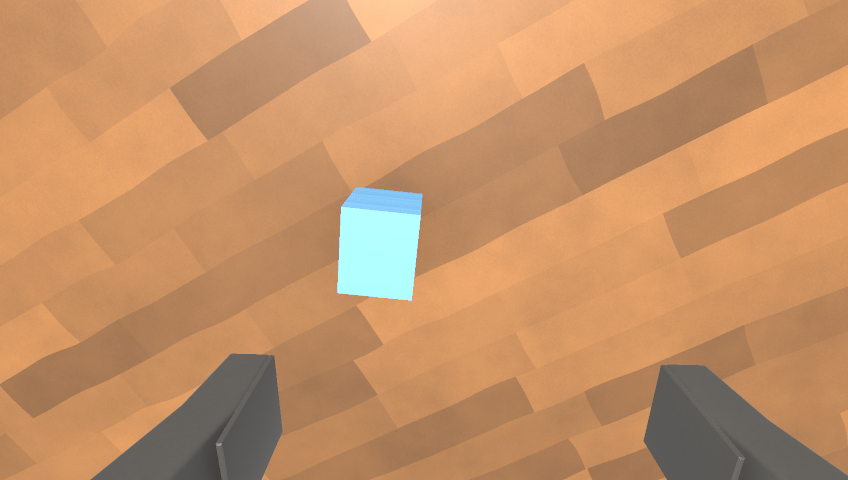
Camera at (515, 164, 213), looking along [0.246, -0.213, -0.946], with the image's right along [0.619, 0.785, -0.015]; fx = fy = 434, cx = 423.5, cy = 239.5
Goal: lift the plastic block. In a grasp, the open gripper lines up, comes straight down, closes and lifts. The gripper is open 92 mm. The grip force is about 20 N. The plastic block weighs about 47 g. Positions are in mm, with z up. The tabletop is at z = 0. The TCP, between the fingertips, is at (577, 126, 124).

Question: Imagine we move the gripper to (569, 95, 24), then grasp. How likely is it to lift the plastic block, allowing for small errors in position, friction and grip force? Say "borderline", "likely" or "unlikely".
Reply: likely

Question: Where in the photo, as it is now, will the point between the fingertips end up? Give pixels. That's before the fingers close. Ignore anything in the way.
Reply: (385, 279)

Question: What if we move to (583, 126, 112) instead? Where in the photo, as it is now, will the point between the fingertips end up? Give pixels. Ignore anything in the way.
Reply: (473, 382)

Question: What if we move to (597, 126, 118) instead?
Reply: (506, 430)

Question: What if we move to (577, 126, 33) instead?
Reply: (449, 261)

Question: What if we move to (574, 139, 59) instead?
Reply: (474, 260)
